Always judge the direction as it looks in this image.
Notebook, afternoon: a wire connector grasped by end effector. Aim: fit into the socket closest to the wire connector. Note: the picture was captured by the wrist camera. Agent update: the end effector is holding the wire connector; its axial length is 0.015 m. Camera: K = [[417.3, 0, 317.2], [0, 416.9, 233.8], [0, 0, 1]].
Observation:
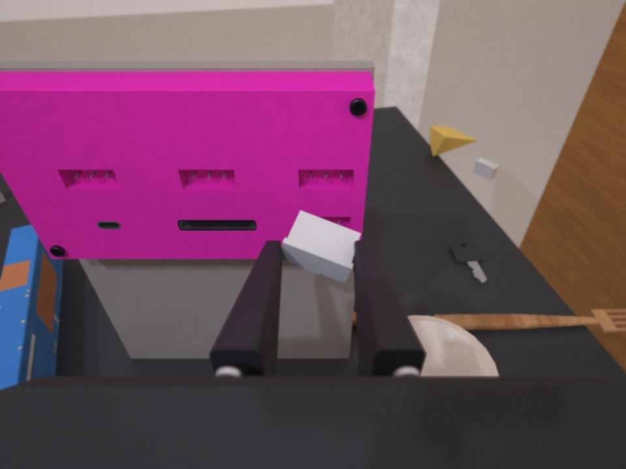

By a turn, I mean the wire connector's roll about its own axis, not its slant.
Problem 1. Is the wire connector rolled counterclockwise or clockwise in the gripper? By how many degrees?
Clockwise, 12°
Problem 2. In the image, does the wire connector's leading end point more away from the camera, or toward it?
Away
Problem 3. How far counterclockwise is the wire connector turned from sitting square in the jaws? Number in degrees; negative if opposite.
-12
